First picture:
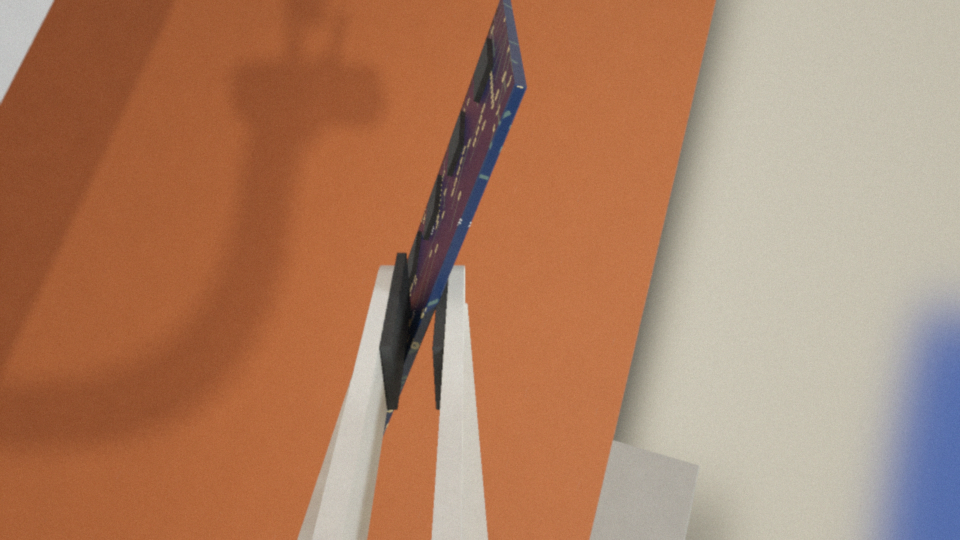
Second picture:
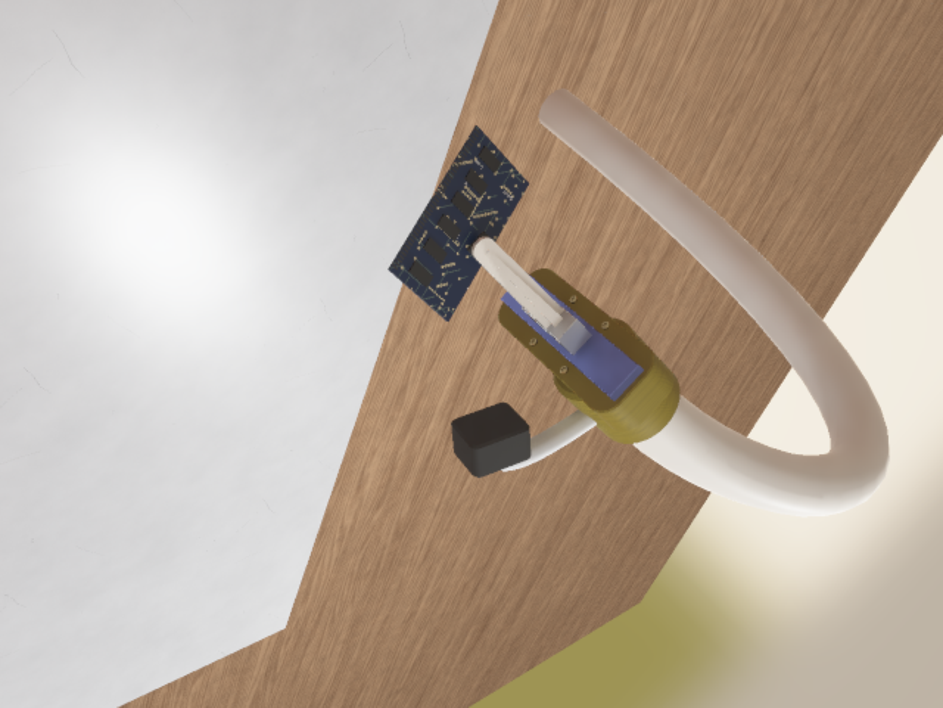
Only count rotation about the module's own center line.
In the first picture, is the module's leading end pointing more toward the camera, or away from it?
Away

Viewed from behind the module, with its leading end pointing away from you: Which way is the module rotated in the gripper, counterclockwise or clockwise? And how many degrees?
Clockwise, 19.8°

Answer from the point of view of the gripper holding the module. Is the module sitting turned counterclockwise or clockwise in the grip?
Clockwise

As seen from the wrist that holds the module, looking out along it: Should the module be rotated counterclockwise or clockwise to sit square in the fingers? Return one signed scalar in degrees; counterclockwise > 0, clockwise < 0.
19.8

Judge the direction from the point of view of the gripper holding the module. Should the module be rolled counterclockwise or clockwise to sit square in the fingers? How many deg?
Counterclockwise, 19.8°
